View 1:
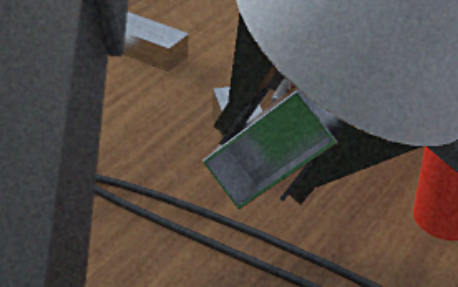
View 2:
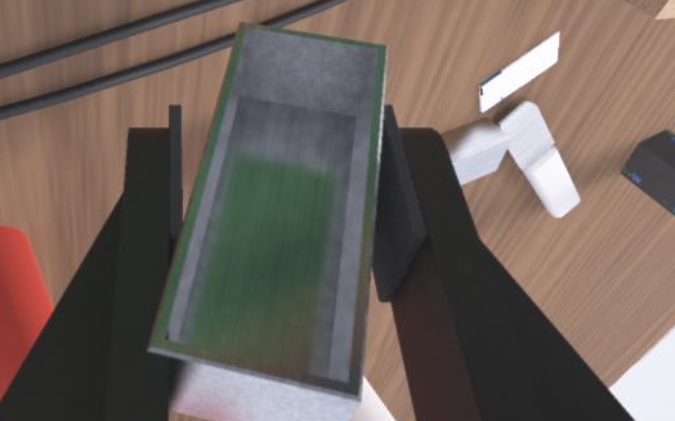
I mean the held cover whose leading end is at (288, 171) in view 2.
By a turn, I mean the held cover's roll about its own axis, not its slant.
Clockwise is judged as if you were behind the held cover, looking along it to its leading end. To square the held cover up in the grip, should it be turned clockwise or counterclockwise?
Clockwise
